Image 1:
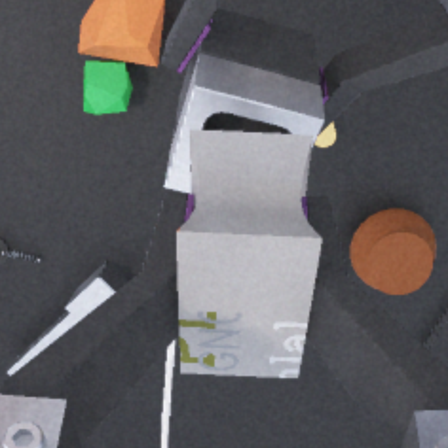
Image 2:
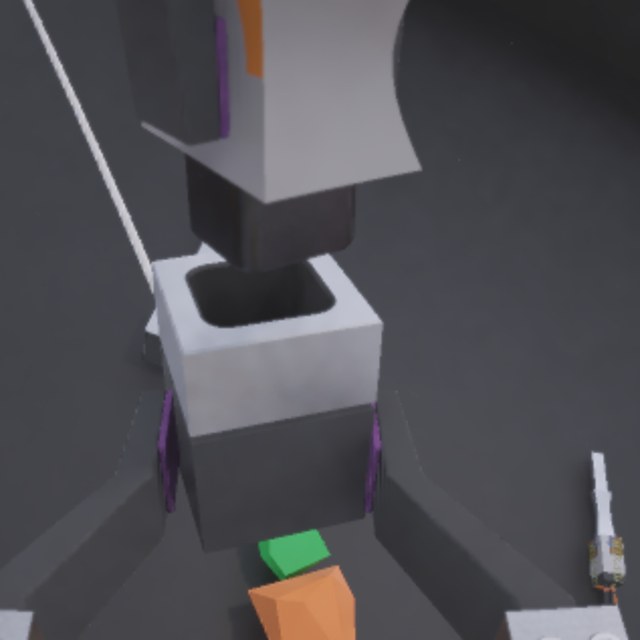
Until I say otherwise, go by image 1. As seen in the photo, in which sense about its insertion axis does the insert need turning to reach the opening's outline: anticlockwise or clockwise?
clockwise
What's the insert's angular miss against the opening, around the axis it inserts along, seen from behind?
14 degrees counterclockwise
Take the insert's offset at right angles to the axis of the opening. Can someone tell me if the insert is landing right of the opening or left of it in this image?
It's landing right of it.
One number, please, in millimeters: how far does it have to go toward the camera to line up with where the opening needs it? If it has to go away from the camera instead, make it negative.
-7.1 mm
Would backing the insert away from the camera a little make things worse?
No
